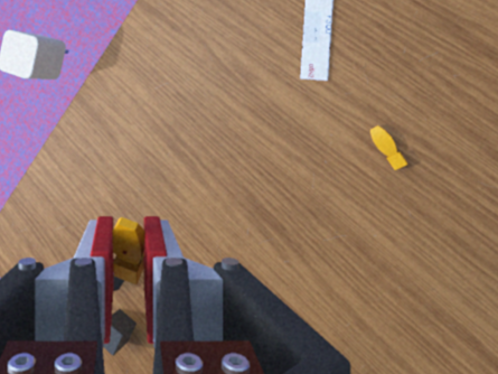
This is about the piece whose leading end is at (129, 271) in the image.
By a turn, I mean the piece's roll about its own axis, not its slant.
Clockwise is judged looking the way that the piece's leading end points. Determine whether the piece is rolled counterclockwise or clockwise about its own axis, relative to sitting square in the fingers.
clockwise
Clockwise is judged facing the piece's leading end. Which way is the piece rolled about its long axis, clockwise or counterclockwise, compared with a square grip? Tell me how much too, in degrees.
counterclockwise, 23°
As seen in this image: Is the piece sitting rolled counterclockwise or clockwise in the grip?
clockwise
